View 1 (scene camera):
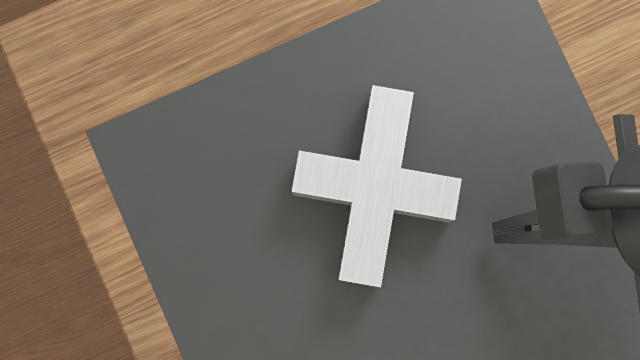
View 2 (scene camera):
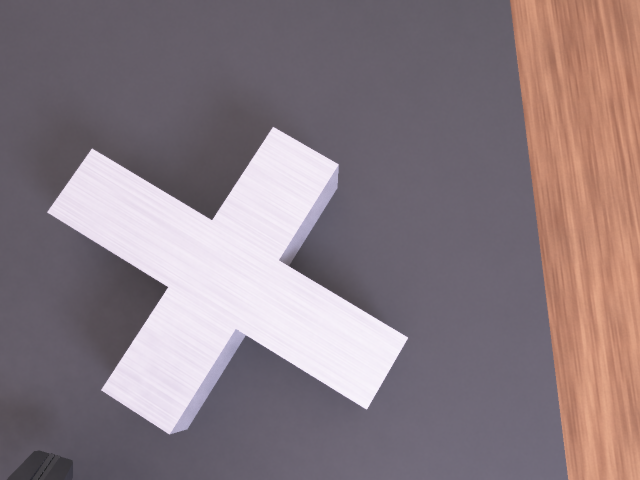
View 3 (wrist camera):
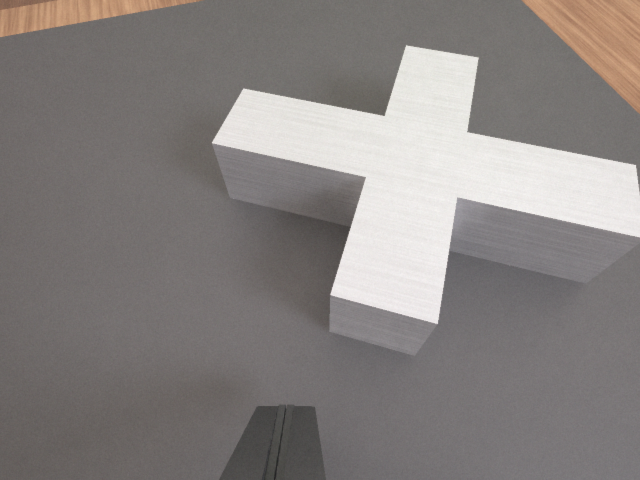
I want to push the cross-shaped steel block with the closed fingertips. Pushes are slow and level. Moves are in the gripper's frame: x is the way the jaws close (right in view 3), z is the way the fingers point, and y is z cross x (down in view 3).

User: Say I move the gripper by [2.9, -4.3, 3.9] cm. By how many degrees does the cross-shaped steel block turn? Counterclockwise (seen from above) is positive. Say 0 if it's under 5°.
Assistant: 0

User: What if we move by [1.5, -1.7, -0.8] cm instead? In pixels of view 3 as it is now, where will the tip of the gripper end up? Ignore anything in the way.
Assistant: [346, 372]

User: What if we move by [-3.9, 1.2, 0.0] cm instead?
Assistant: [141, 455]
